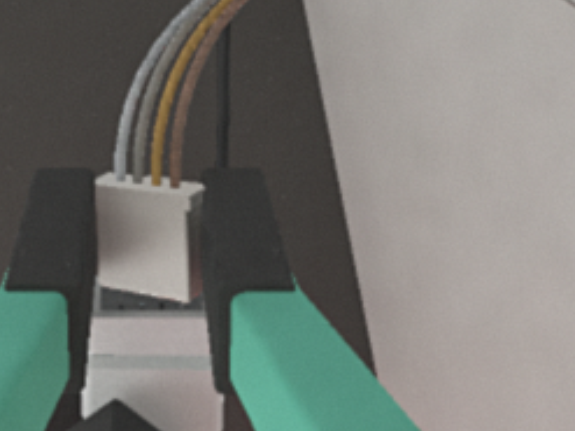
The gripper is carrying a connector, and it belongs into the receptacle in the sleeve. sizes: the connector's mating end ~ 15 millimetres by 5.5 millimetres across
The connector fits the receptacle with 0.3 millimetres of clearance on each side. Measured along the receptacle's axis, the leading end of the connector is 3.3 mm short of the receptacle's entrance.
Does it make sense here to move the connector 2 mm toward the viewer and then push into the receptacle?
No. That move goes the wrong way. Swing the connector's tail end 2.1 degrees to the right and 20.3 degrees toward the viewer, pivoting on its leading end. Turn it 29.2 degrees anticlockwise, as seen from its tail end. Move the connector 2 mm away from the viewer. Then push it straight in.
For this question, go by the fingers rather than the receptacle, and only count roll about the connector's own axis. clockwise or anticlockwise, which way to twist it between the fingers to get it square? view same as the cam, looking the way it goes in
anticlockwise
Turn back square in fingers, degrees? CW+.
-29.6°
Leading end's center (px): (151, 287)
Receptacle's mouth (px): (151, 296)
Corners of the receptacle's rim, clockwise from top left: (100, 282), (203, 282), (205, 311), (98, 310)
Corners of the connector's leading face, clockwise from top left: (98, 285), (117, 273), (206, 289), (189, 303)
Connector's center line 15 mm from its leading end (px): (147, 186)
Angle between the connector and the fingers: 98.4 degrees
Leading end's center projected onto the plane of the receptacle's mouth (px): (151, 305)
